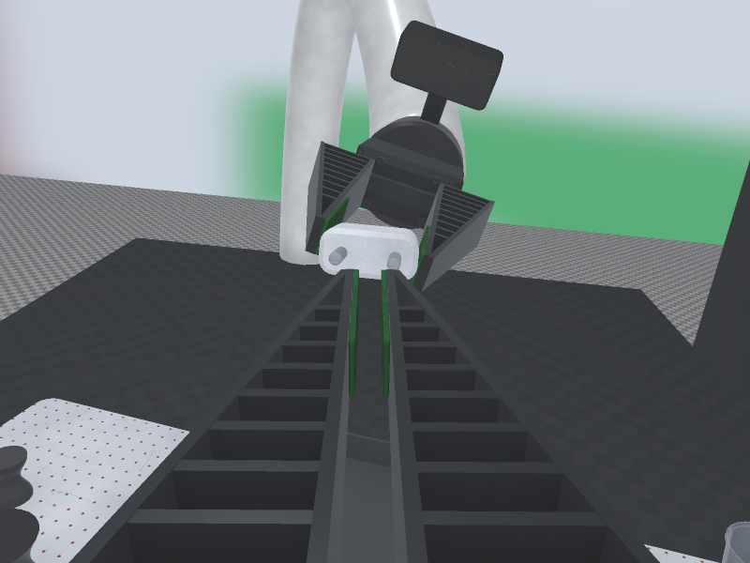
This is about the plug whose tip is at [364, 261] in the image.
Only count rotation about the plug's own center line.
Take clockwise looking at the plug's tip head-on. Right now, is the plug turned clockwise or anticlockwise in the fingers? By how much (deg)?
14 deg anticlockwise
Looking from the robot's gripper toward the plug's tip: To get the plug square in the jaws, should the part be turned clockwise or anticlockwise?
anticlockwise
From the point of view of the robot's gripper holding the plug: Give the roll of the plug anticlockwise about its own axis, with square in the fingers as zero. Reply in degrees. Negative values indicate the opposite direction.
-14
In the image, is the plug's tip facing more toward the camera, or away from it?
toward
